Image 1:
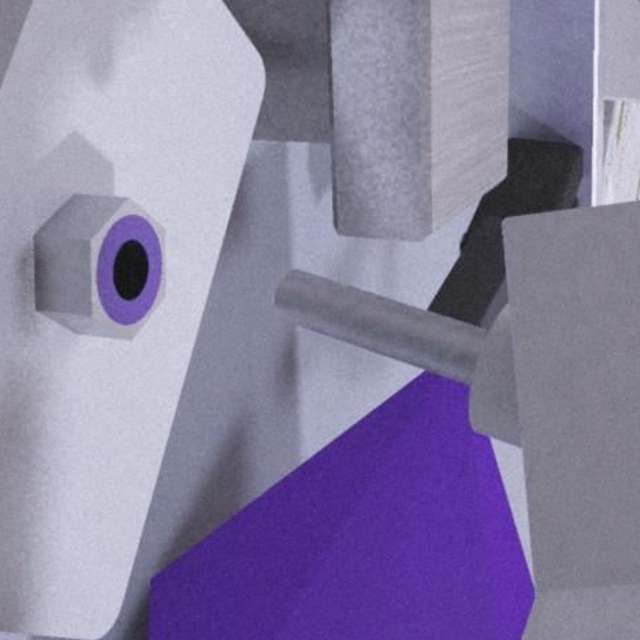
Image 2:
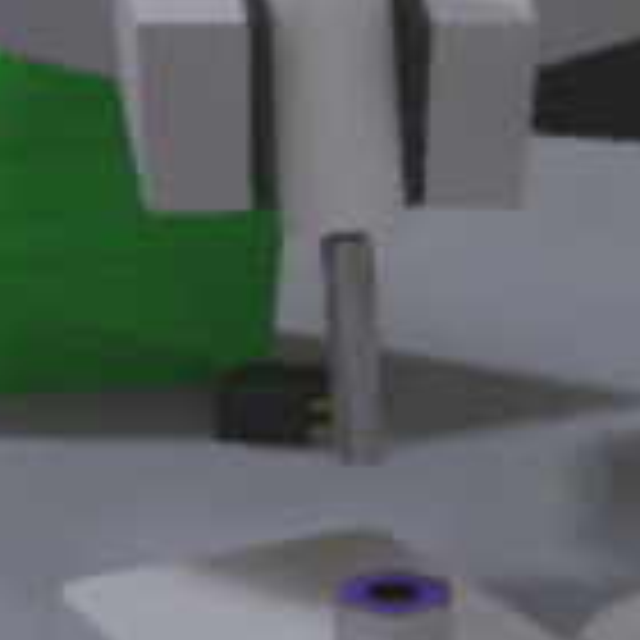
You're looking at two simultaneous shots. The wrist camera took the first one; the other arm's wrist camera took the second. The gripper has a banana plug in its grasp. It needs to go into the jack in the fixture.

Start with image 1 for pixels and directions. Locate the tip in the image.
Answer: (283, 292)

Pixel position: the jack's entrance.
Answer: (130, 270)

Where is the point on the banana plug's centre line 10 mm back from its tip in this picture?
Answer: (398, 330)

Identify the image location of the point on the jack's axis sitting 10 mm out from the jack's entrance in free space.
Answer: (248, 281)

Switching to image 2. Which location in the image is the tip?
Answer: (363, 465)

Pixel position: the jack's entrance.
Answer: (393, 592)

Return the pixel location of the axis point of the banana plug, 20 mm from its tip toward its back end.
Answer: (343, 206)

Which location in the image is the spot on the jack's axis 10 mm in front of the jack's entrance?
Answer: (393, 476)

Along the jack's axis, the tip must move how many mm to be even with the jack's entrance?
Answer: 11.4 mm

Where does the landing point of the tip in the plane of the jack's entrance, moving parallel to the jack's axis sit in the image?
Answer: (363, 600)

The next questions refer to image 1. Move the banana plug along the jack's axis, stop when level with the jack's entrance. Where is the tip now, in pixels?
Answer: (151, 279)

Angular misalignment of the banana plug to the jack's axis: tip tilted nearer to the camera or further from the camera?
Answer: Further

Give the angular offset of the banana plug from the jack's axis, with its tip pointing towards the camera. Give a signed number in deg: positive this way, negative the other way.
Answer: -6

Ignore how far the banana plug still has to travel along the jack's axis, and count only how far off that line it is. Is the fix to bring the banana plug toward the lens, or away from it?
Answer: Toward the lens, 3.0 mm.

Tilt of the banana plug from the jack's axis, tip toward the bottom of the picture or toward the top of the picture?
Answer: Up
